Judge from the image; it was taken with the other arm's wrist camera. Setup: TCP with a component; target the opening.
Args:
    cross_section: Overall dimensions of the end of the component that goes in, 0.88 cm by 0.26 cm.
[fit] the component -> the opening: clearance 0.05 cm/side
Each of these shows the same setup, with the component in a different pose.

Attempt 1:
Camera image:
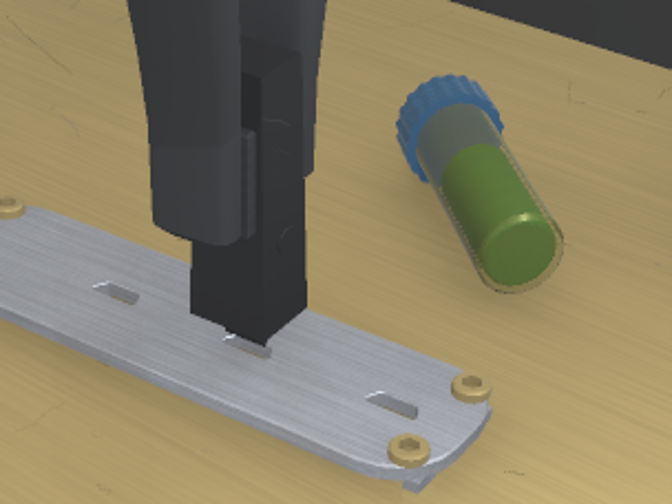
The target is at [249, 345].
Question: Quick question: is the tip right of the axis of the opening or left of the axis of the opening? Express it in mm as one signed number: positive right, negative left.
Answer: -0.1
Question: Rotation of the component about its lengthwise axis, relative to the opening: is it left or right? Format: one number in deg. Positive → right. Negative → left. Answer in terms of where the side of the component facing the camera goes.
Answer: 0
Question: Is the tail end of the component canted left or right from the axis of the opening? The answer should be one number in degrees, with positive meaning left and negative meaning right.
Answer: 0
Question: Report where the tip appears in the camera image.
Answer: [249, 336]
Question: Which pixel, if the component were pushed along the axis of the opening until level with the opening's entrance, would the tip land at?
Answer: [249, 345]

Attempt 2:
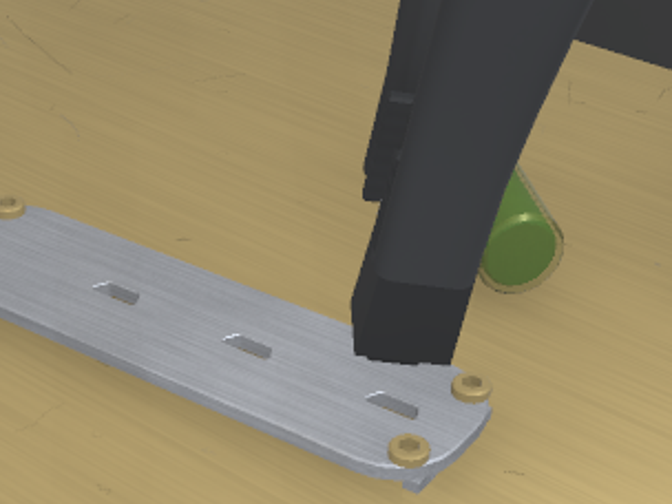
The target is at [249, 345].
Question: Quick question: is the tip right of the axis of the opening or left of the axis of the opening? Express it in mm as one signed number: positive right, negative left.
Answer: 24.5
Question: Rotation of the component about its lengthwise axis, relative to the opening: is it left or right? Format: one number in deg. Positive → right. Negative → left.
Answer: 36
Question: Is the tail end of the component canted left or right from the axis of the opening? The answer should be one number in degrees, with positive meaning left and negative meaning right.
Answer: -9
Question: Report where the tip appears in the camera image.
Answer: [392, 358]
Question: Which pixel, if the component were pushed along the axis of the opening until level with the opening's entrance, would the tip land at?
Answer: [388, 400]

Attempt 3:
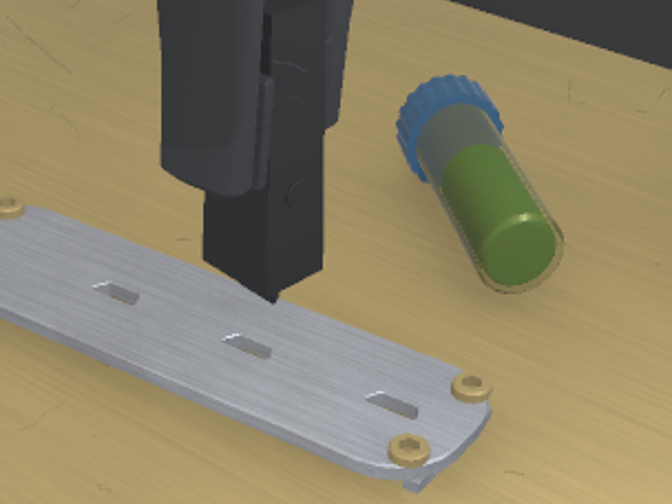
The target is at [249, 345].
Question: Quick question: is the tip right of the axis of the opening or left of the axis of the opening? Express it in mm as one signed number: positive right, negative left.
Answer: 2.1
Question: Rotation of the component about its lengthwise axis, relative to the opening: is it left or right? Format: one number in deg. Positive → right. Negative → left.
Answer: -12
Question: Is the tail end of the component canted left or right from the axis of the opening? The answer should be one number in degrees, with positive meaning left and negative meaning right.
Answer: -1
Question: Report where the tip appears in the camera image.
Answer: [261, 291]
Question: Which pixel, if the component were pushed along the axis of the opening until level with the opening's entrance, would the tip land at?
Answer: [261, 352]

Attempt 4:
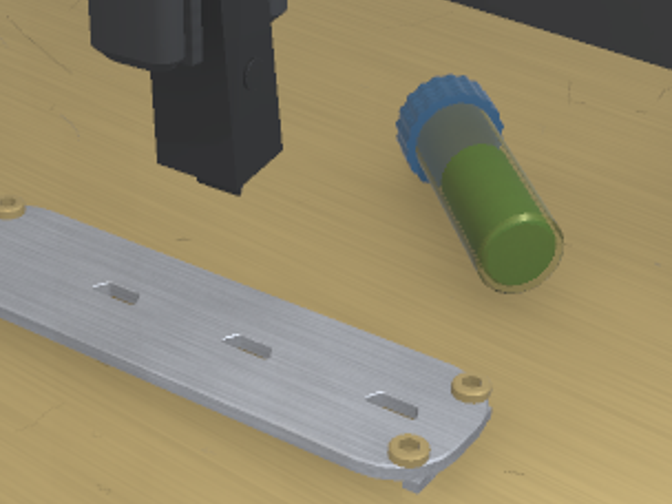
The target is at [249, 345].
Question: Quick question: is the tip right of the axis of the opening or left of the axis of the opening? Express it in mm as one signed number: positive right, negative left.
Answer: -4.2
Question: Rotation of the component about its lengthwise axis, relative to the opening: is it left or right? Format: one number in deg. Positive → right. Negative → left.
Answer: 1
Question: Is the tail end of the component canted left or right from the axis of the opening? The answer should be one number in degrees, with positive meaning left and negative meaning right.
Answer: 3
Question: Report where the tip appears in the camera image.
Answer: [222, 185]
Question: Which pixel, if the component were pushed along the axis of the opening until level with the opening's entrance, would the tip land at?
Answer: [225, 334]

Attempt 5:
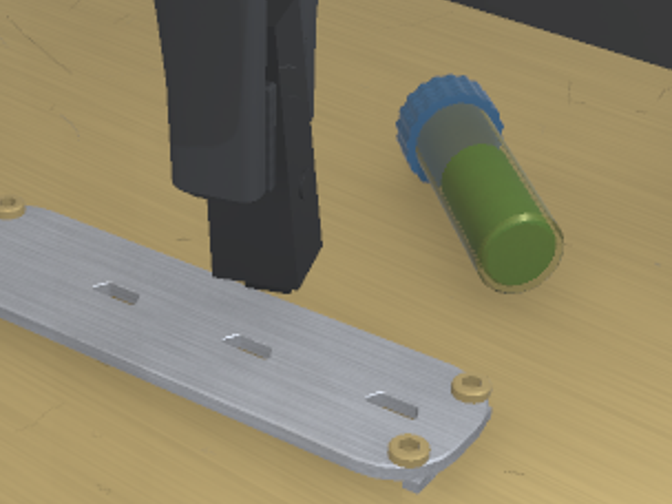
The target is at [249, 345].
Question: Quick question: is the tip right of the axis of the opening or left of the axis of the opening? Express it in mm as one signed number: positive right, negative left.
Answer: 3.6
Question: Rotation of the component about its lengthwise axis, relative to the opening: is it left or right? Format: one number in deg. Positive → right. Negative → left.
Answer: 15
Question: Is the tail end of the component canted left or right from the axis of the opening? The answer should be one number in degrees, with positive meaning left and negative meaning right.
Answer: 4
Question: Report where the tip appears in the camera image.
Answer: [270, 286]
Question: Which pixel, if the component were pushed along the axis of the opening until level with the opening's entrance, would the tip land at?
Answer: [269, 329]

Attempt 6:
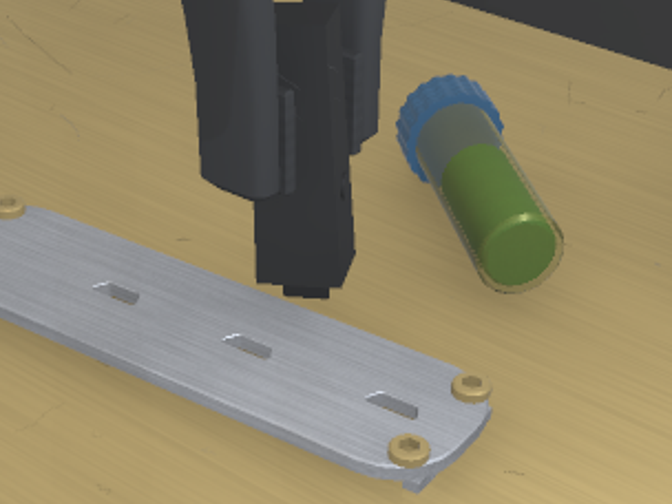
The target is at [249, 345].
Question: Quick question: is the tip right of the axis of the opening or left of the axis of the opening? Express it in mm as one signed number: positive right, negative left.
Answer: 10.4
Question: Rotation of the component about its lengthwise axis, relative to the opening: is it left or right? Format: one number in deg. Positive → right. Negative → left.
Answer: 21
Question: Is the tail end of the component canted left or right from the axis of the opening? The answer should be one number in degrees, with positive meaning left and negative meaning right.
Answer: 4
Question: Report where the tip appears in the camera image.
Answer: [307, 294]
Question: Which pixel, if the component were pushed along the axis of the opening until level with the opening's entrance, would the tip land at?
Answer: [307, 301]

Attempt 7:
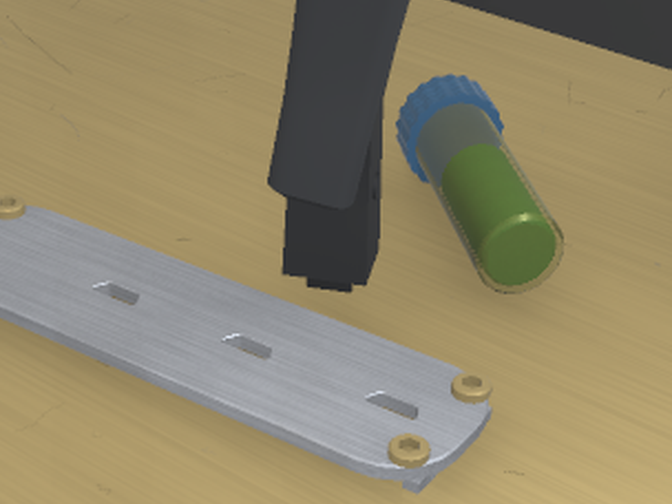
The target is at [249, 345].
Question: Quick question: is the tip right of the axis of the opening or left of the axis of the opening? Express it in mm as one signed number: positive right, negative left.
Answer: 14.5
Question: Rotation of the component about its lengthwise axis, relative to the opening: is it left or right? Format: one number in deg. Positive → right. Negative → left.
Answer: 21
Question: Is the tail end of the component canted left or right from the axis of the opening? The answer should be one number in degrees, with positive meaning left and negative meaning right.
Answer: 0
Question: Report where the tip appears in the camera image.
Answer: [330, 286]
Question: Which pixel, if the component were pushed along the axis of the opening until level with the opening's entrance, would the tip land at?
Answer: [330, 287]

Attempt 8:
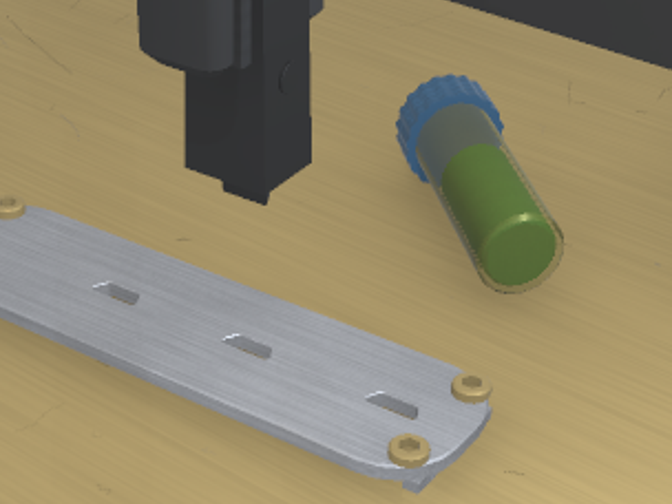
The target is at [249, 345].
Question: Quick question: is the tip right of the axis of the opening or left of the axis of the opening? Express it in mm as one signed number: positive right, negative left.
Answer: 0.0
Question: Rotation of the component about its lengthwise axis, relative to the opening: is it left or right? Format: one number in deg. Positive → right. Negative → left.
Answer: 0
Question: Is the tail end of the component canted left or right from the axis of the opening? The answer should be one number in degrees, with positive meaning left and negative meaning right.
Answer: 0
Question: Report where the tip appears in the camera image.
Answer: [248, 195]
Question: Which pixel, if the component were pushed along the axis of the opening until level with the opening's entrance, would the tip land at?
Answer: [249, 345]
